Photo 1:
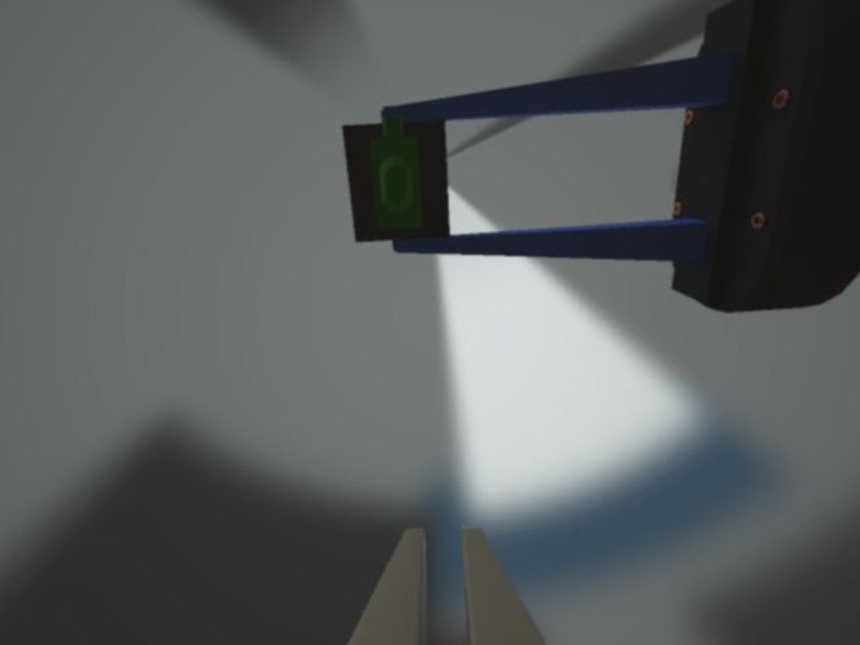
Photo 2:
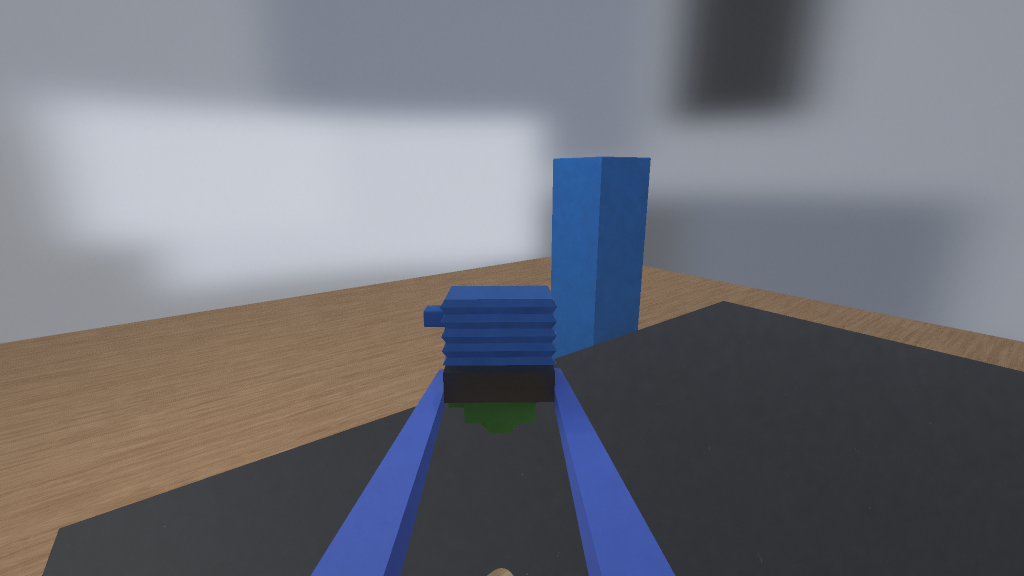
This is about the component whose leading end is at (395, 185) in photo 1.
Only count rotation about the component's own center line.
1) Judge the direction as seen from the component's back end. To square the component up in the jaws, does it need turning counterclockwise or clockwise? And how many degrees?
0°
